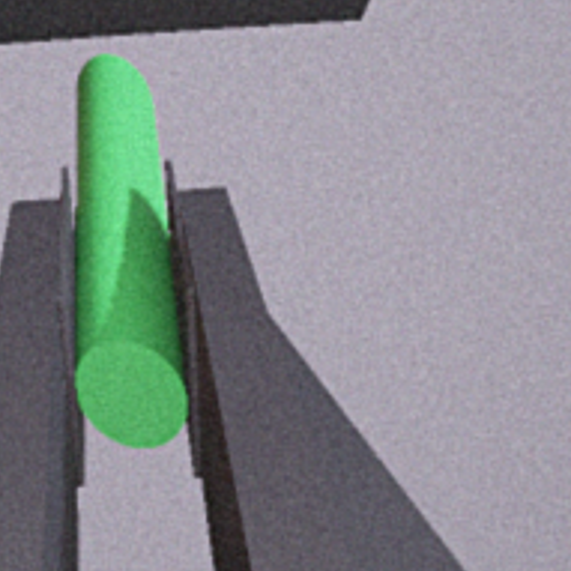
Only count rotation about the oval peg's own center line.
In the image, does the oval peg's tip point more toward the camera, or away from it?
Away
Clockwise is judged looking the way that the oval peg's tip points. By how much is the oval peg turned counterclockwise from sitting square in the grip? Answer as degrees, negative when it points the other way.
15
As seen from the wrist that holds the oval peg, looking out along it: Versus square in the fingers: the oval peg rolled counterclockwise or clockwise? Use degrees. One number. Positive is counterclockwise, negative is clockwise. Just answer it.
15
